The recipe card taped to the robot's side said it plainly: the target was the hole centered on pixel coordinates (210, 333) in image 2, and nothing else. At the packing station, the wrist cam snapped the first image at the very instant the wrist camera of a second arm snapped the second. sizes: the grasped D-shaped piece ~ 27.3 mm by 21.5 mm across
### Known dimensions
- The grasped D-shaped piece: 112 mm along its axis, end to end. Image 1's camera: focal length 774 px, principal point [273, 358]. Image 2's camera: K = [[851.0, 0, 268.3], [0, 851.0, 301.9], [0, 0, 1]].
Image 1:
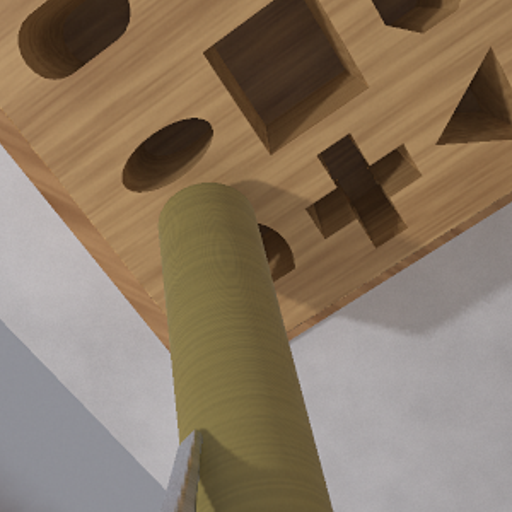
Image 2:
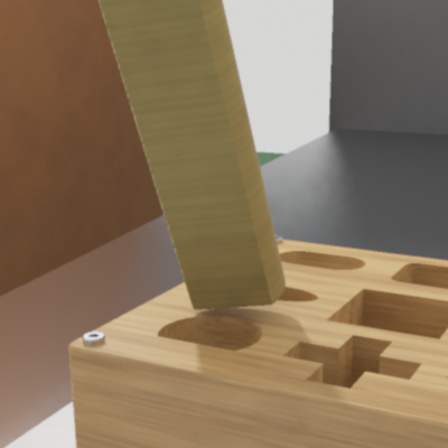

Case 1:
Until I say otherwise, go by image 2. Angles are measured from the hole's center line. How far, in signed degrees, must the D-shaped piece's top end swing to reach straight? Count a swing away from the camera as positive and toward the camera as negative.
+16°
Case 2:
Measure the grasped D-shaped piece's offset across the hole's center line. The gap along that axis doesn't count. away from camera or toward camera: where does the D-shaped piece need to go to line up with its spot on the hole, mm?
toward camera, 16.9 mm
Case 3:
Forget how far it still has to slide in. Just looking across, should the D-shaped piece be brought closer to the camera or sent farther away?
closer
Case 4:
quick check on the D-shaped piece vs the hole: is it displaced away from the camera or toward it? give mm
away from the camera, 16.9 mm
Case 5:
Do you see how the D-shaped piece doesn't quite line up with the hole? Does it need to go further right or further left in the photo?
It needs to go further left.
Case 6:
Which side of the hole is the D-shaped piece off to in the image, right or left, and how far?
Right, 7.8 mm
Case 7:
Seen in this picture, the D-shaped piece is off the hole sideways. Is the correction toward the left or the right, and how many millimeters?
Toward the left, 7.8 mm
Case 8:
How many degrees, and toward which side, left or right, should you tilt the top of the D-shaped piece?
13 degrees, right
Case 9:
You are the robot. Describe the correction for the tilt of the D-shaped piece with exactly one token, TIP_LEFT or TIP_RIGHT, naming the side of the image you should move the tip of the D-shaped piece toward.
TIP_LEFT
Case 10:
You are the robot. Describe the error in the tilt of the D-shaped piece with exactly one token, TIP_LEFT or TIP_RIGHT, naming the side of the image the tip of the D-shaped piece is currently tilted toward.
TIP_RIGHT
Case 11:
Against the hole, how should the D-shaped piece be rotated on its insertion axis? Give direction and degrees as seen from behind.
Clockwise 14°
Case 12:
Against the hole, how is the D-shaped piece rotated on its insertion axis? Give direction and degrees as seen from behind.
Anticlockwise 14°
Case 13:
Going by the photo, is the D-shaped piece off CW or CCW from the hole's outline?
It's off 14° CCW.
